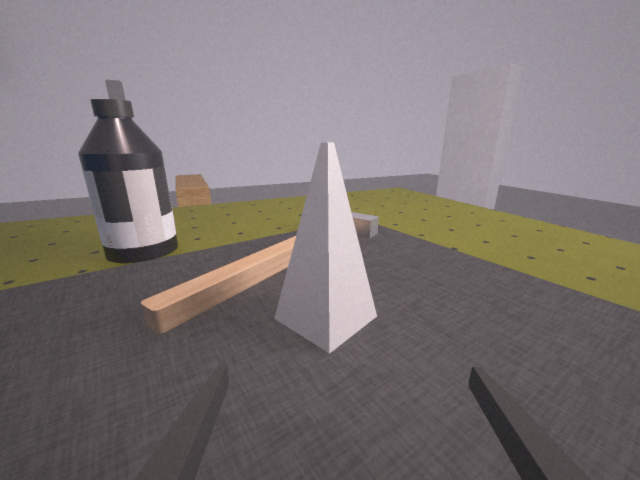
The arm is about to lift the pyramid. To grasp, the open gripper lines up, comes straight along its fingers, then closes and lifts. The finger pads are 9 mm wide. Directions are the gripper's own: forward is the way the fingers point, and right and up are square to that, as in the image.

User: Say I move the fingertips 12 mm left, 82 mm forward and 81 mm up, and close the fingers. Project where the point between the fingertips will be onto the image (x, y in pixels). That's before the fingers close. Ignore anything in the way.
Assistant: (318, 139)

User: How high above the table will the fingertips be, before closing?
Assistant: 111 mm

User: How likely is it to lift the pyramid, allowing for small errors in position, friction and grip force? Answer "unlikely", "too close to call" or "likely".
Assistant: too close to call

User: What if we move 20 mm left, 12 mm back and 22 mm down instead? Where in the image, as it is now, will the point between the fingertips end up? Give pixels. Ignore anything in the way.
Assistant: (294, 451)

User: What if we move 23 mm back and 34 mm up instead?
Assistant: (360, 340)

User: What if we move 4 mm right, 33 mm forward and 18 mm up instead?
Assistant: (353, 288)

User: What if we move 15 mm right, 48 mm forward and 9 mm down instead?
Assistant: (367, 317)

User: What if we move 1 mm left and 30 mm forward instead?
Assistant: (341, 325)

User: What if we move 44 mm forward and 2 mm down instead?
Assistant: (341, 311)
